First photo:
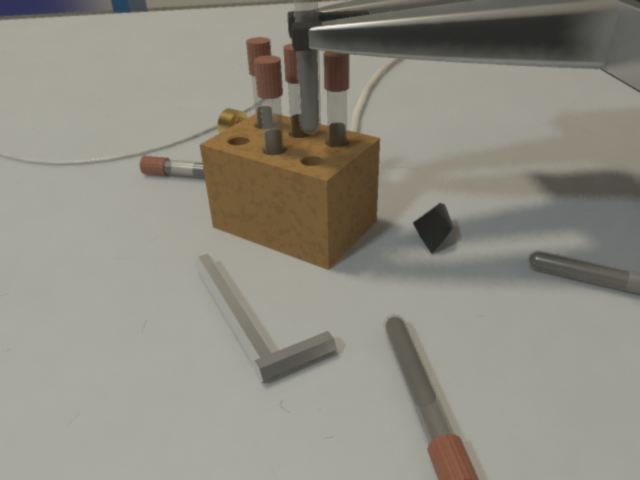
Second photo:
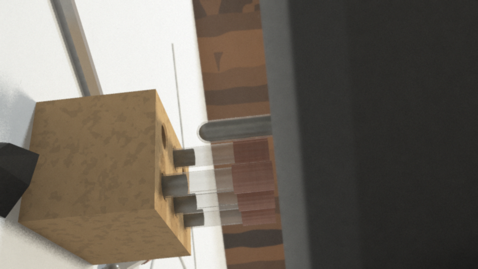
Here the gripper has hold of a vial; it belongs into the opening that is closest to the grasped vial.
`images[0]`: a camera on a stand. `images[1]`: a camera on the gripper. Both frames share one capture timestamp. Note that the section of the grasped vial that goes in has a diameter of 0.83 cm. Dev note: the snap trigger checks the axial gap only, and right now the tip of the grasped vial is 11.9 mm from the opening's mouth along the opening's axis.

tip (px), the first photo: (310, 132)
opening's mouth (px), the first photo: (312, 159)
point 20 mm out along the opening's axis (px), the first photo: (311, 113)
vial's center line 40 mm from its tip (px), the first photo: (306, 28)
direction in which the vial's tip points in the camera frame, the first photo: [0.02, 0.82, 0.57]
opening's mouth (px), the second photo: (164, 137)
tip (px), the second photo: (196, 133)
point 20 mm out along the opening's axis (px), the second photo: (218, 131)
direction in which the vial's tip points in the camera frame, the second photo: [-0.99, 0.11, 0.04]
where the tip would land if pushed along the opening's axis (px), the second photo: (165, 136)
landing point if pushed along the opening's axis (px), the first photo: (311, 160)
